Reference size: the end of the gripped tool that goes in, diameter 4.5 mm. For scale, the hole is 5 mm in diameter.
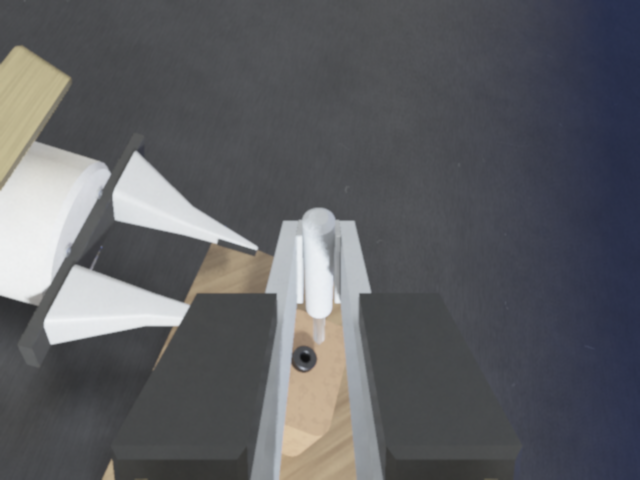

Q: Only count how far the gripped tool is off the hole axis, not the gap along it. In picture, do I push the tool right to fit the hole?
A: No
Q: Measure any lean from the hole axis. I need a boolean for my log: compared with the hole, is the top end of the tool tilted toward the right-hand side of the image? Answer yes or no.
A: no
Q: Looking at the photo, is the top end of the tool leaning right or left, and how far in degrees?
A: Left, 19°
